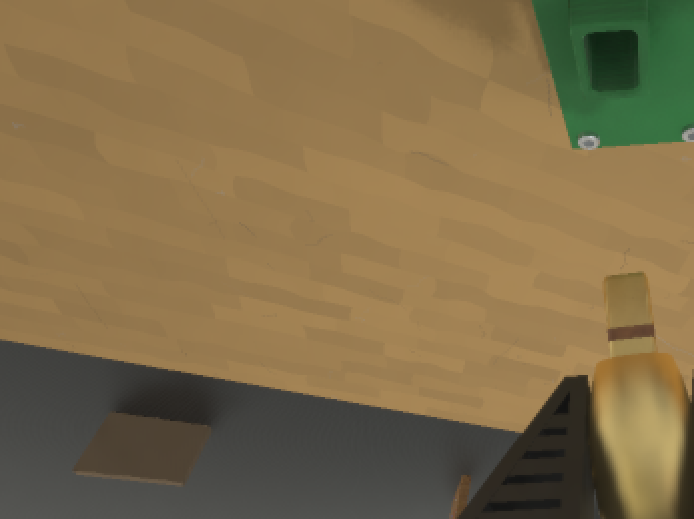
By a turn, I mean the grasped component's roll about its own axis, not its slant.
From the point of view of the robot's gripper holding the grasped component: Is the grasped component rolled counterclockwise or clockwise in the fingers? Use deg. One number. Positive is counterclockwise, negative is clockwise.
0
